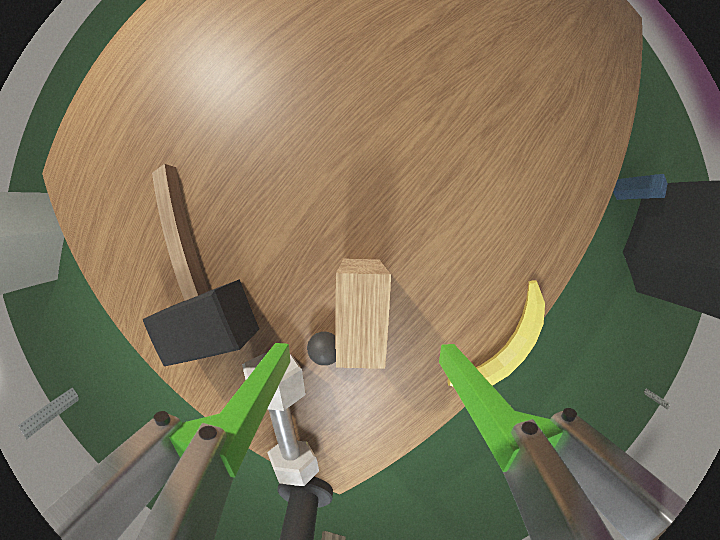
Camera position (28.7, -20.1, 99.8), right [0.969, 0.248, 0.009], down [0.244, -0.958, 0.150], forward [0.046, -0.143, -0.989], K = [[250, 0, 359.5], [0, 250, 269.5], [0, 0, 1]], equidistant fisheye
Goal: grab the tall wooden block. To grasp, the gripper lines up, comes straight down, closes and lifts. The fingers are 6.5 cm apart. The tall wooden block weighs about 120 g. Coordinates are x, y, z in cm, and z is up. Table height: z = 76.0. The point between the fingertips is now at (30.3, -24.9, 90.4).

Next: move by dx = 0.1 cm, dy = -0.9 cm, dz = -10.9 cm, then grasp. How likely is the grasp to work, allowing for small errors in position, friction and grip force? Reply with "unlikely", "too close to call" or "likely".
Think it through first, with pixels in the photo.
Open fingertips: (321, 303) and (397, 304)
Their height above the table: 3.5 cm
Way in: clear.
The fingers overlap it by 5.0 cm from their tips.
Width at the pads: 3.3 cm
Once gripped, the pads press on it head-on.
Weight: about 120 g
Center of mass: (361, 305), 0.2 cm horizontally from the middle of where it's gripped
The pads can hold that.
Answer: likely

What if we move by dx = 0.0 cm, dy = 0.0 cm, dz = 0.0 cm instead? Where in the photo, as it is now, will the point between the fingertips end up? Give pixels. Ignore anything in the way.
(365, 356)

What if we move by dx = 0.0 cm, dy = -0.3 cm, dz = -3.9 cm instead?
(362, 327)

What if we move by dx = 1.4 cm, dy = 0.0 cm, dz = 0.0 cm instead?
(398, 362)

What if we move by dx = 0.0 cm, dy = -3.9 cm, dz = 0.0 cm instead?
(345, 421)
